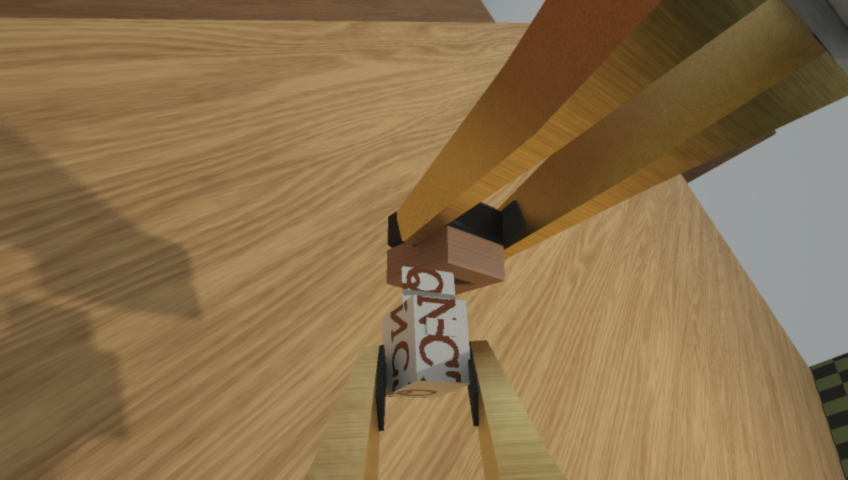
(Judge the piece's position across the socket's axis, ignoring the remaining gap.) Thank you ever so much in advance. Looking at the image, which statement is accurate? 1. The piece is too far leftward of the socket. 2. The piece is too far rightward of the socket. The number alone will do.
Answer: 1
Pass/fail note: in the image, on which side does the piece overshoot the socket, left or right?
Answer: Left
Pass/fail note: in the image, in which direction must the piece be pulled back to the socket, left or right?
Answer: Right
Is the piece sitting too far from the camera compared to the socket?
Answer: No
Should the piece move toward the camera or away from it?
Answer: away
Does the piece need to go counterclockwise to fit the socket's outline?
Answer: No
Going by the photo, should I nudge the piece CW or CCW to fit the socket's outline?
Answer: Nudge it 17° CW.
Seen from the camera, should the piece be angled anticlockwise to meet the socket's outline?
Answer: No
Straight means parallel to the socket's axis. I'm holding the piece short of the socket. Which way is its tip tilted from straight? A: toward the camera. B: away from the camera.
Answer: B
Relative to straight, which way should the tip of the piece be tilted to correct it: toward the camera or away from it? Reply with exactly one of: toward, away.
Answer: toward
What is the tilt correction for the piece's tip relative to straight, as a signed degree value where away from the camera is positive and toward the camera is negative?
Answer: -3°
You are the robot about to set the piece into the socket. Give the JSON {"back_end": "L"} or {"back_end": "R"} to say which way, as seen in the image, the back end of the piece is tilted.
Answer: {"back_end": "R"}
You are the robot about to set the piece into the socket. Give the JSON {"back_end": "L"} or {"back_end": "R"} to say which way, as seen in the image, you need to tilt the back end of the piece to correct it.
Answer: {"back_end": "L"}
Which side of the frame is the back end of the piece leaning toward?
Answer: Right
